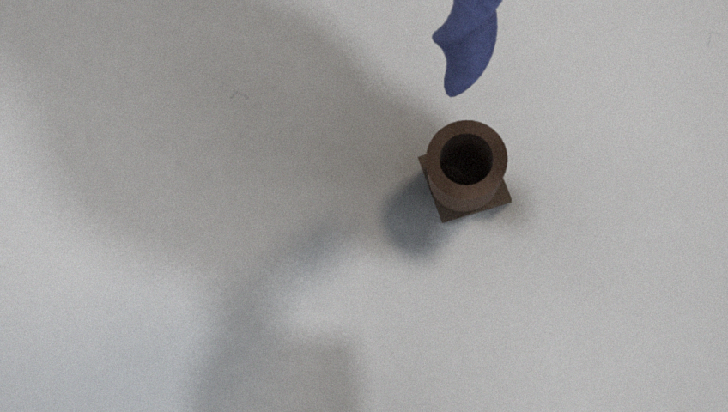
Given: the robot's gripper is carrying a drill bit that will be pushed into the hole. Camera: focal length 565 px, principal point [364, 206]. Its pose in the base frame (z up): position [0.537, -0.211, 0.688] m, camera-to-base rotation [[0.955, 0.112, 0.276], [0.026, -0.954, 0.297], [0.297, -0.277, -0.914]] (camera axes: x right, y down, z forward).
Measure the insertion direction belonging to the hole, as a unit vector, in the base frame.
[0.43, 0.17, -0.89]
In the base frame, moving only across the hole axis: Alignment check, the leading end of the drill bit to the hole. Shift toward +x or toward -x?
+x
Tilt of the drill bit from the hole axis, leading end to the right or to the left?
Left
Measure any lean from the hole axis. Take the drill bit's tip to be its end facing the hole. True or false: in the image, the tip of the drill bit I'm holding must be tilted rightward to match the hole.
True
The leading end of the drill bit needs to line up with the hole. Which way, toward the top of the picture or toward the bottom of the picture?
Down
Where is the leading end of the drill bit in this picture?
[458, 71]
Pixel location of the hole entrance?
[466, 159]
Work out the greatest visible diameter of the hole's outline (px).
54
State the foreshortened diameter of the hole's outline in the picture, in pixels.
51
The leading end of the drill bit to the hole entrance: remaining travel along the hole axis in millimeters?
Can't tell exactly when looking along the axis: probably 27 to 43 mm. A side view would help.
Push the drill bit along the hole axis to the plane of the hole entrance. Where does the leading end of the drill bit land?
[456, 114]
